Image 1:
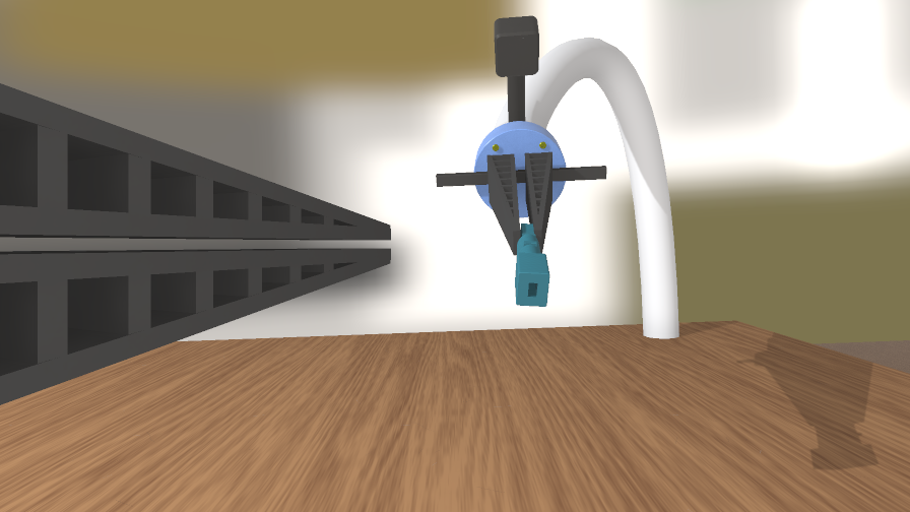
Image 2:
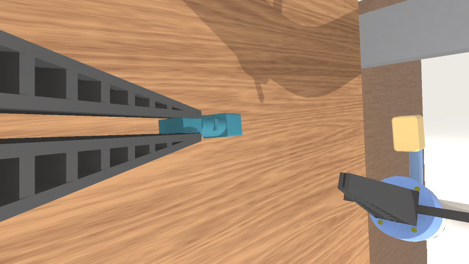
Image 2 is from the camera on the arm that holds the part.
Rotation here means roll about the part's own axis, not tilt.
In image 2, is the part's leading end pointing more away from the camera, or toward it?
Away

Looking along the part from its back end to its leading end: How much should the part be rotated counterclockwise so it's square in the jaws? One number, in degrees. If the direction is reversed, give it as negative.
-5.1

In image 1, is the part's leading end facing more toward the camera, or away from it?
Toward

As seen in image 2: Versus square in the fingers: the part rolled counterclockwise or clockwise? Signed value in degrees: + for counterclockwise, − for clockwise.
5.1
